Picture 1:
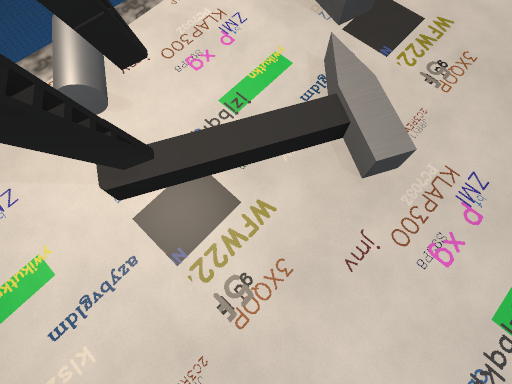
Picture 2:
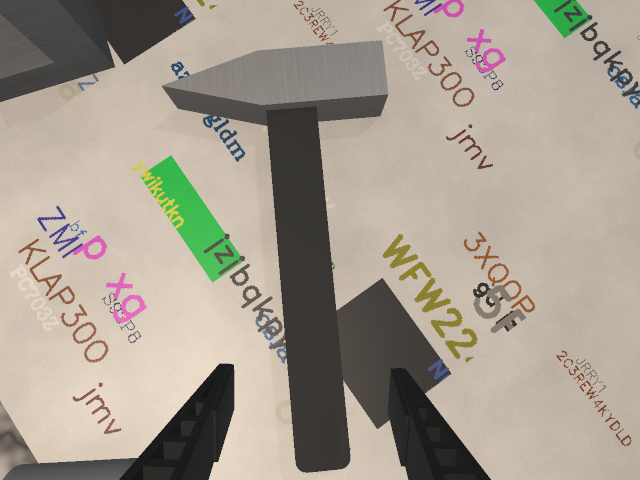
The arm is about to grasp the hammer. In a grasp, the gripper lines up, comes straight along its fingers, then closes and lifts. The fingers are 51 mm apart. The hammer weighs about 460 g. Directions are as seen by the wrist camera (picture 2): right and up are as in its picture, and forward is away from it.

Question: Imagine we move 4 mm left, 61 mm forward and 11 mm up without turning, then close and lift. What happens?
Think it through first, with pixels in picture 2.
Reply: Open fingertips: (250, 321) and (361, 324)
Their height above the table: 7 mm
Way in: clear.
The fingers overlap it by 16 mm from their tips.
Width at the pads: 25 mm
Once gripped, the pads press on it about 5° from head-on.
Weight: about 460 g
Center of mass: (297, 105)
That's more twist than the pads can resist.
Answer: It swings in the fingers, since they grip too far from its center of mass.

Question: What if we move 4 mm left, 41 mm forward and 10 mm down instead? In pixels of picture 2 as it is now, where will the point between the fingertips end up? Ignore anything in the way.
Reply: (304, 380)
